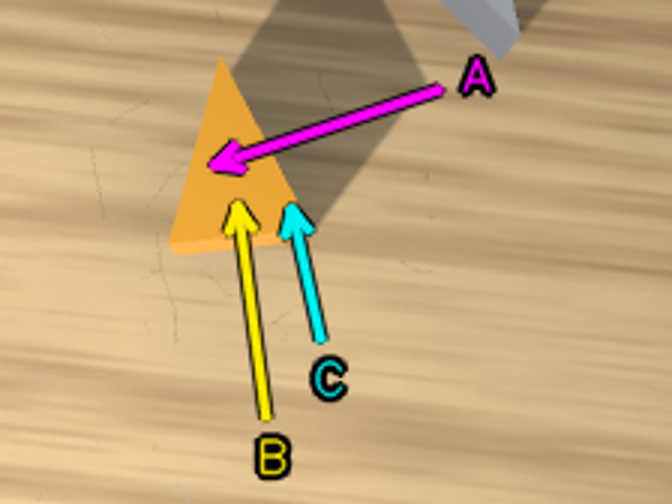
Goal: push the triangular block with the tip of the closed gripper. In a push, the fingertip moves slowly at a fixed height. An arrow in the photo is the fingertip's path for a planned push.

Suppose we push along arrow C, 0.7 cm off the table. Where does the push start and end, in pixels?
From [320, 338] to [291, 209]

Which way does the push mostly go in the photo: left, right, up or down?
up

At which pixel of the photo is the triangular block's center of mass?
[234, 184]

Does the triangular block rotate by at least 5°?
Yes
